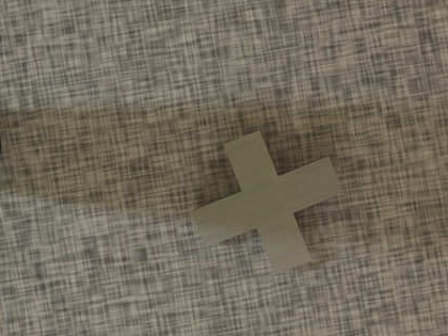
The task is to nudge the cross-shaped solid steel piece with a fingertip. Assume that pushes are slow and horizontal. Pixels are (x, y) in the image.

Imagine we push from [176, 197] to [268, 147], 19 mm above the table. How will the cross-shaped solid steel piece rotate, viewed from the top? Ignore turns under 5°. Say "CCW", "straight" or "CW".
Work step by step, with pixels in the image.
In the image, it goes mostly right.
The center of mass is at [267, 200].
The push's line passes above the center of mass.
Pushing right, above the center of mass, turns it clockwise.
Answer: CW
